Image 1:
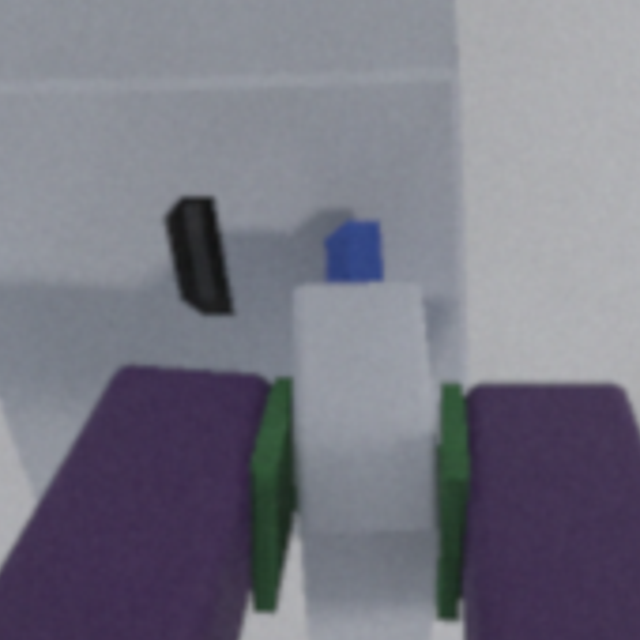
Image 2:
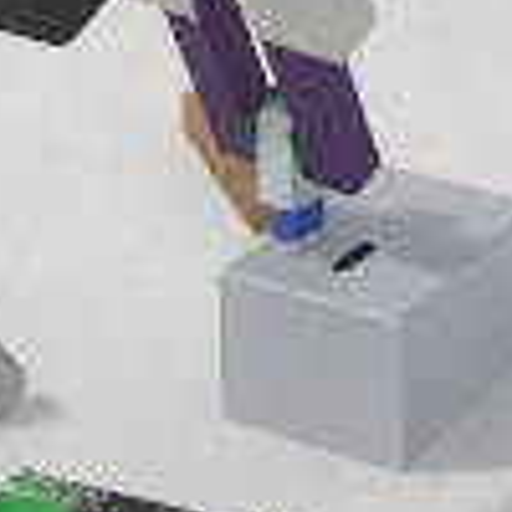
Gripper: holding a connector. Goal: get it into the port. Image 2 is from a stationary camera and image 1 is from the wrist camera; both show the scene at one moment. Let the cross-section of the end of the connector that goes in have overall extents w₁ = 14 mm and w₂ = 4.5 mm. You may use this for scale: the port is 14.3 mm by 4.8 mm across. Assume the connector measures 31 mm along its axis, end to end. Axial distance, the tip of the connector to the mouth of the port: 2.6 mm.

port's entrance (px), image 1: [198, 259]
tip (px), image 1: [352, 275]
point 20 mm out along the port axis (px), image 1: [168, 434]
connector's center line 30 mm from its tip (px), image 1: [369, 588]
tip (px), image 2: [302, 232]
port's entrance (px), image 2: [354, 257]
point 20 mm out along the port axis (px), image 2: [353, 174]
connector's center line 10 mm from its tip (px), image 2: [302, 189]
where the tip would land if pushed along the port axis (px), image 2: [303, 243]
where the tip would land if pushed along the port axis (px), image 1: [352, 255]
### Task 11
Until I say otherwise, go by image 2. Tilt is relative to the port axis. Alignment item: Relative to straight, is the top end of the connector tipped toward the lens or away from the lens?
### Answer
The top end is tipped 6° away from the lens.
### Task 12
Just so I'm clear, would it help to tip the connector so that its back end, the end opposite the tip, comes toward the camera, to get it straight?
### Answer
Yes
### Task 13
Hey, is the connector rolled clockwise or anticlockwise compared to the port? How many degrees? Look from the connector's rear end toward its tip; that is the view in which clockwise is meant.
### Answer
clockwise, 4°
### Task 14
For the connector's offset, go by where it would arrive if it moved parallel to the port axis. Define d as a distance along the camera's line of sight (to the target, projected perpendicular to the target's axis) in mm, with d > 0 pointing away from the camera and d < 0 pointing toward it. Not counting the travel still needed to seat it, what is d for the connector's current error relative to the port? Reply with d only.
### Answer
7.3
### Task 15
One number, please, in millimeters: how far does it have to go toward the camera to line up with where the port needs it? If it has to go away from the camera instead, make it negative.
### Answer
+7.3 mm
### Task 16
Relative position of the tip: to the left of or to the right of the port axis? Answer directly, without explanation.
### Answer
left
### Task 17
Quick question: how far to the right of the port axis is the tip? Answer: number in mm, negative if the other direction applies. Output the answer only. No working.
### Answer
-11.2
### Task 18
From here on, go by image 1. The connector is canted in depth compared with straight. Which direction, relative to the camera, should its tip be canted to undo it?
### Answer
Away from the camera
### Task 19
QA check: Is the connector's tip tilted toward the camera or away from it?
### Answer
The tip is tilted 5° toward the camera.
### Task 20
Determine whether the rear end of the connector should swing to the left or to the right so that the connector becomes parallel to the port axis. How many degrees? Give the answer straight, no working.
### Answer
left, 4°
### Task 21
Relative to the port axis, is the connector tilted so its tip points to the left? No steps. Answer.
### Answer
yes
